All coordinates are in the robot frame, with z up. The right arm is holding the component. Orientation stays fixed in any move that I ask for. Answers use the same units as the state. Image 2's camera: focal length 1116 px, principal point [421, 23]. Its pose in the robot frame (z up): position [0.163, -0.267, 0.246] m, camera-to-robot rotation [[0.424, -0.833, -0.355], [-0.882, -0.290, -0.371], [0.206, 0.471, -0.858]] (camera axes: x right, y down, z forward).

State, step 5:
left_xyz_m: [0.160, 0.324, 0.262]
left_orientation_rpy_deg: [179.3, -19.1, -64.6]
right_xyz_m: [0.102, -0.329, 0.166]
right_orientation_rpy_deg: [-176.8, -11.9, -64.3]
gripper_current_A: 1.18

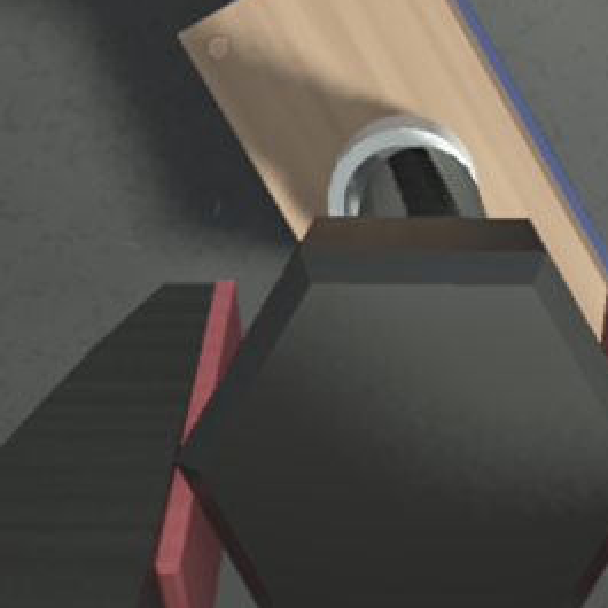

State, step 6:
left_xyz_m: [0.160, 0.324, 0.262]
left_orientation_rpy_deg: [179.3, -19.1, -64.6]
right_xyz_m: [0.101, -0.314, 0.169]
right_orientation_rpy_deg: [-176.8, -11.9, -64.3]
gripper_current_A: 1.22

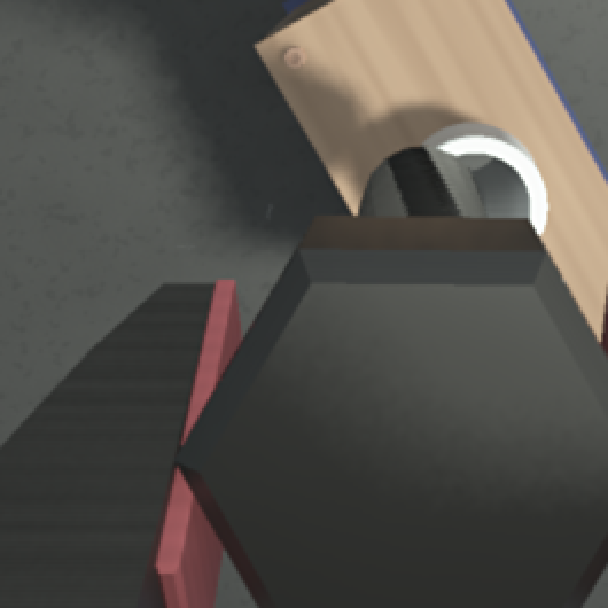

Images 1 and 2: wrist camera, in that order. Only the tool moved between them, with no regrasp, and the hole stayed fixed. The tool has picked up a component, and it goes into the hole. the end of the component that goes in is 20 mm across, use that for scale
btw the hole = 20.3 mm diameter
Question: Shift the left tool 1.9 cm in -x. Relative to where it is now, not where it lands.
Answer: [-0.019, 0.000, 0.000]
